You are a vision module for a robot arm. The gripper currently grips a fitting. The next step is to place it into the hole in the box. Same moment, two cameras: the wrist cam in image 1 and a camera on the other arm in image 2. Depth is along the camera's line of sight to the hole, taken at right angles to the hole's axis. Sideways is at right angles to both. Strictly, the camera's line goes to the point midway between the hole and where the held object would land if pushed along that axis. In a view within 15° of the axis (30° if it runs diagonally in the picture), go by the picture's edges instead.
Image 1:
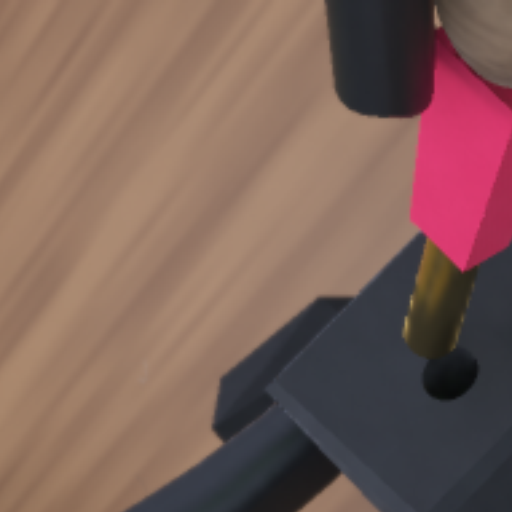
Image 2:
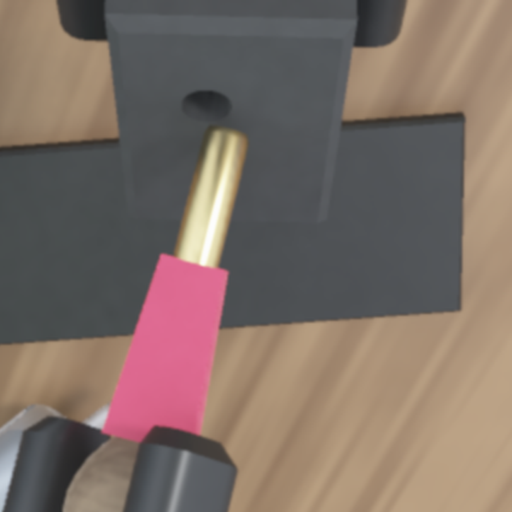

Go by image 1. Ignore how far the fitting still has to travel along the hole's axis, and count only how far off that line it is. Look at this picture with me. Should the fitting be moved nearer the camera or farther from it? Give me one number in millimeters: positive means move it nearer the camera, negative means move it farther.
+2.2 mm
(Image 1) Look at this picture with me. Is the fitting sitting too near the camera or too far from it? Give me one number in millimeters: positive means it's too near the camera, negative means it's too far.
-2.2 mm
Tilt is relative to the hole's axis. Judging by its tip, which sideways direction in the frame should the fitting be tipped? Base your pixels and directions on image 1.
Right
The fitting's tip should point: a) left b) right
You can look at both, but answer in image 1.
b
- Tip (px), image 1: (428, 340)
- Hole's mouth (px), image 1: (450, 373)
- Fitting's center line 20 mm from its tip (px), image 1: (478, 164)
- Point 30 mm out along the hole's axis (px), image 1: (293, 163)
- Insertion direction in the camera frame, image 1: [0.32, 0.34, 0.88]
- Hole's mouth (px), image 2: (206, 106)
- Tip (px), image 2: (228, 130)
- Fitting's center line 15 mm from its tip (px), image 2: (189, 285)
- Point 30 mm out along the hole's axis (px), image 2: (198, 396)
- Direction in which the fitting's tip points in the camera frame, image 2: [0.25, -0.96, -0.10]
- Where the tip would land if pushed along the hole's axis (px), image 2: (228, 110)
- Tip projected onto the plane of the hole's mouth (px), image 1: (438, 354)
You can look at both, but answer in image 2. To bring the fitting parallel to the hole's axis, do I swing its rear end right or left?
Right
